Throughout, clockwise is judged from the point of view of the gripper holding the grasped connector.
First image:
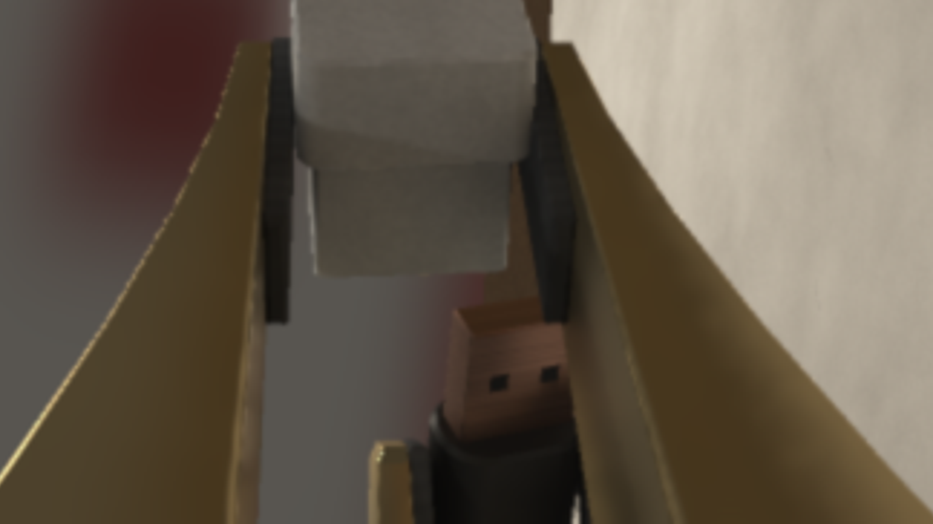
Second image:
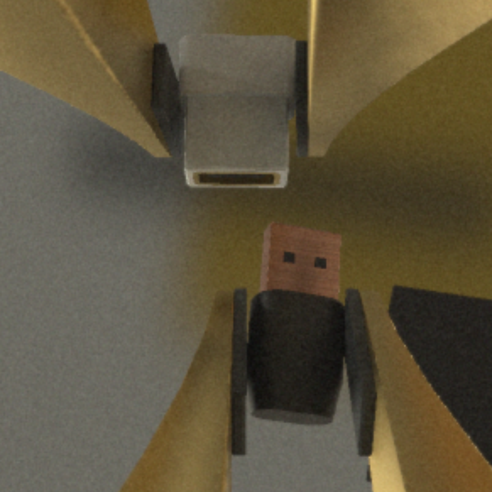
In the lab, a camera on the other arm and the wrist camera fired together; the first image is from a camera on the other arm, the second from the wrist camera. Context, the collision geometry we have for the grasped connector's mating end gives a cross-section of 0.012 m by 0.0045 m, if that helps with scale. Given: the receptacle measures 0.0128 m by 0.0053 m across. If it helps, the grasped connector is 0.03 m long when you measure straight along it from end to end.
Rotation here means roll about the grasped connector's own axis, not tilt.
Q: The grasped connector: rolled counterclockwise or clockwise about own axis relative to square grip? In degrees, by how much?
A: 16° clockwise

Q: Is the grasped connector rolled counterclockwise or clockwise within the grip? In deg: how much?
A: 16° clockwise
